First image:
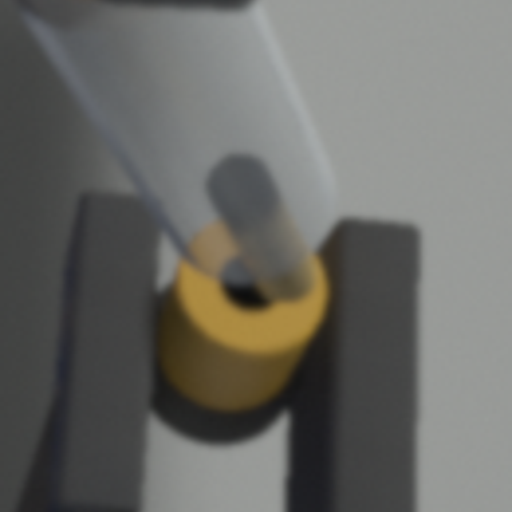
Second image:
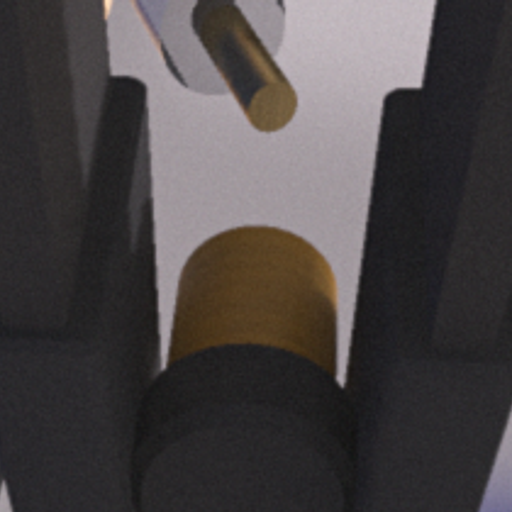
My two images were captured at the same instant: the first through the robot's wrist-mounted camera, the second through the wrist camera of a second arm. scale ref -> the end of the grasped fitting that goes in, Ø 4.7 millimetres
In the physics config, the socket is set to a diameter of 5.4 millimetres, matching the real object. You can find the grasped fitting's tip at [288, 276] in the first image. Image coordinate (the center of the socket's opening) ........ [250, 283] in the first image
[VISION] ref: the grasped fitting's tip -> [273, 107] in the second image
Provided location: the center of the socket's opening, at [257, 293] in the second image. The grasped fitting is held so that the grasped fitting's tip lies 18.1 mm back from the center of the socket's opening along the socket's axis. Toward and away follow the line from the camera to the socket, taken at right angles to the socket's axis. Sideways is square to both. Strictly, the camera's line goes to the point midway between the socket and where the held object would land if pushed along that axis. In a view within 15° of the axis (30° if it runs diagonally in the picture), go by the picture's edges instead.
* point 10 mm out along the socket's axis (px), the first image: [269, 240]
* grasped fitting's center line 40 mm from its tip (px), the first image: [158, 34]
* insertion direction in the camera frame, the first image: [0.00, 0.48, 0.87]
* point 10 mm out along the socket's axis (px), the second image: [262, 224]
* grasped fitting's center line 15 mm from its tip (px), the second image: [222, 30]
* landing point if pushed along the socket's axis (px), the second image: [264, 225]
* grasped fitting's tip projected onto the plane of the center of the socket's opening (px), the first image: [252, 352]
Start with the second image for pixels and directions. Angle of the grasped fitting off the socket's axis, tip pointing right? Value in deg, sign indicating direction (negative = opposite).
21
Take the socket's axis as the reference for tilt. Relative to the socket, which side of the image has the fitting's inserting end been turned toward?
Right
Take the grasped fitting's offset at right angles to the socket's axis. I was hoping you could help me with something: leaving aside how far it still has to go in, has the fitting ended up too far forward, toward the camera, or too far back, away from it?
forward
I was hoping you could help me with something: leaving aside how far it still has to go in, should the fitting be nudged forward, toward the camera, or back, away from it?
back
